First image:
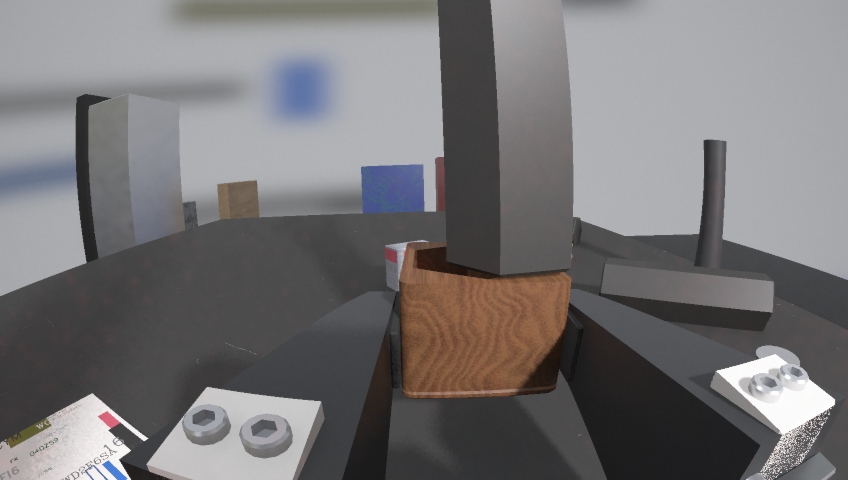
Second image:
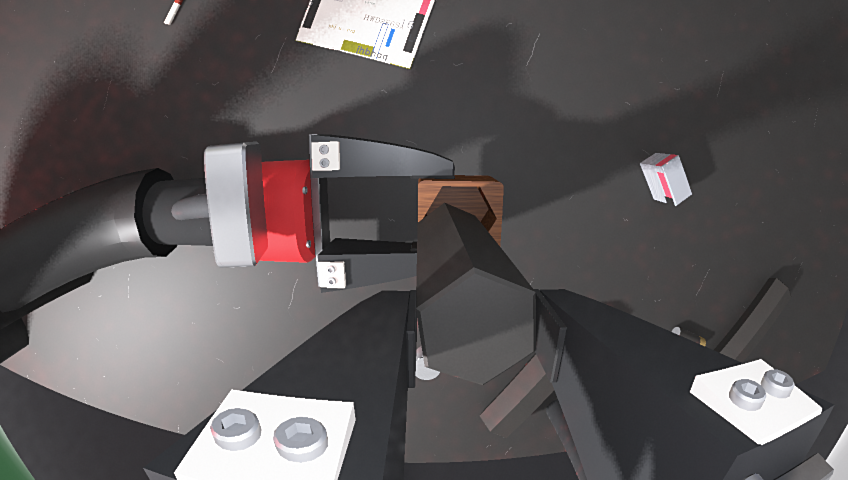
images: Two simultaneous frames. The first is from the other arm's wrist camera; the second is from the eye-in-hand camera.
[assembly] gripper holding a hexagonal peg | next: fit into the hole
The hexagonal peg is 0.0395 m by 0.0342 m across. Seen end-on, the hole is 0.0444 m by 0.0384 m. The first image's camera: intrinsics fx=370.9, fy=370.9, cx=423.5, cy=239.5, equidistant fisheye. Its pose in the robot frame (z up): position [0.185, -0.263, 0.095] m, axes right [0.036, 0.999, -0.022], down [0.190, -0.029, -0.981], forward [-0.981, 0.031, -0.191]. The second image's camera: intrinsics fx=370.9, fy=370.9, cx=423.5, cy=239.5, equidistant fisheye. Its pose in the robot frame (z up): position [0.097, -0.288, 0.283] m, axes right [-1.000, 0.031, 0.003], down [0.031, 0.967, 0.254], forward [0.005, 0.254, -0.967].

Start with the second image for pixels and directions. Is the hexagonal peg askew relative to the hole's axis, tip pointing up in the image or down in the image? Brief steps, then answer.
Tip at [448, 234]
50 mm back along its center line: [456, 259]
If it were straight, that would be at [454, 262]
The difference has a component of 3.4 px up in the image
At about 2.01 px/mm, that's 3.4 / 2.01 = 1.7 mm
Its tail end leans asin(1.7 / 50) = 2° that way, so its tip points down in the image
=> down
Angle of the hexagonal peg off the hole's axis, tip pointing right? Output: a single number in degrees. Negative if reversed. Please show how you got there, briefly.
Tip at [448, 234]
50 mm back along its center line: [456, 259]
If it were straight, that would be at [454, 262]
The difference has a component of 1.2 px right
At about 2.12 px/mm, that's 1.2 / 2.12 = 0.6 mm
Its tail end leans asin(0.6 / 50) = 1° that way, so its tip points left
=> -1
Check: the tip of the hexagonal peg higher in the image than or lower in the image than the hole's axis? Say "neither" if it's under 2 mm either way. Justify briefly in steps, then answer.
Tip at [448, 234], hole at [460, 218]
Gap along the axis ≈ 1.0 mm
Pushed straight in, it lands at [448, 234]
Its miss has a component of 15.9 px down in the image
Scale that way ≈ 1.62 px/mm
Offset = 15.9 / 1.62 = 9.8 mm
=> lower
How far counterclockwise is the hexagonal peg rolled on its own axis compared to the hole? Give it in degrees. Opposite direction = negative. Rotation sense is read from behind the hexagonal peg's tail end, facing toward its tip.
-23
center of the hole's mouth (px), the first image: [476, 258]
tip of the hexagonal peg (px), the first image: [512, 260]
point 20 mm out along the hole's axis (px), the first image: [477, 193]
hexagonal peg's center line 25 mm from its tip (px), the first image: [512, 174]
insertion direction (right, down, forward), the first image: [0.00, 0.98, 0.19]
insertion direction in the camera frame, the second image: [0.00, -0.28, 0.96]
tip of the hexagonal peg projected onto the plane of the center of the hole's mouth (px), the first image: [512, 263]
